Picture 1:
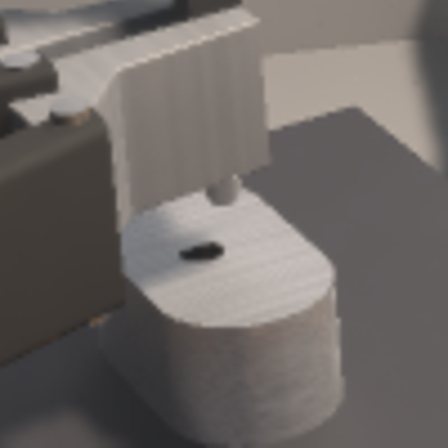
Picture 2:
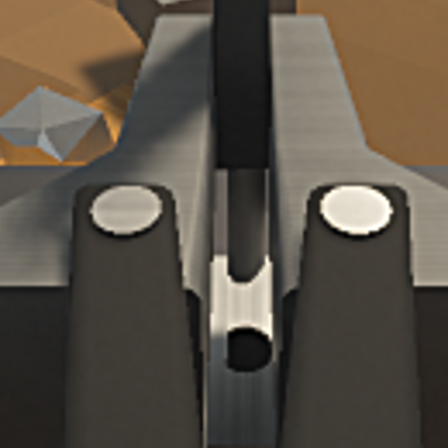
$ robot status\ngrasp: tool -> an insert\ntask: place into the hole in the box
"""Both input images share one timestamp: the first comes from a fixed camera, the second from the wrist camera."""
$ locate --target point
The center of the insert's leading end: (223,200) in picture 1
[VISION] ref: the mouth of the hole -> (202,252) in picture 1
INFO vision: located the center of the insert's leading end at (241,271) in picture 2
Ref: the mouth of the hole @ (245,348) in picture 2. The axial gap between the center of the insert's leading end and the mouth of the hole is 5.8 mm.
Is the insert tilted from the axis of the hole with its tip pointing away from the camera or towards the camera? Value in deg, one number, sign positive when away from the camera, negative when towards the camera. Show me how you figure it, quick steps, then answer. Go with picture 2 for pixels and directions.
If it were straight, the insert would be seen about 48° from end-on
It's seen about 48° from end-on
Its tail end leans 48 - 48 = 0°
=> 0
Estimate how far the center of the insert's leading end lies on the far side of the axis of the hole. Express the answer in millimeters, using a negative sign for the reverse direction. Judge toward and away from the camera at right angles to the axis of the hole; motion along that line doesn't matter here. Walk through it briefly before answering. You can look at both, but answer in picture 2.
Picture 2: tip at (241,271), hole at (245,348)
Picture 1: tip at (223,200), hole at (202,252)
Let g be the gap along the axis, d the offset away from picture 2's camera, and s the offset to the right in picture 2
s ≈ -0.4 mm
In picture 2 it looks 6.6 mm out along the axis: 0.7 g + 0.71 d = 6.6
In picture 1 it looks 3.2 mm across the axis (right is positive): 0.93 d + 0.37 s = 3.2
Solving: g = 5.8 mm, d = 3.6 mm
=> 3.6
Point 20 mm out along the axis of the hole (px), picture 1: (189,103)
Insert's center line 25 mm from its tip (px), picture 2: (241,45)
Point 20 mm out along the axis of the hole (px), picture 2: (245,171)
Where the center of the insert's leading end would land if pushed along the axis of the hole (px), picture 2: (241,319)
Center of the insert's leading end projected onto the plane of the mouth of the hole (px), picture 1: (227,242)
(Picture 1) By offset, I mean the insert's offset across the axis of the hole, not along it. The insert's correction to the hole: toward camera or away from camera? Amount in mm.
Toward camera, 1.7 mm.
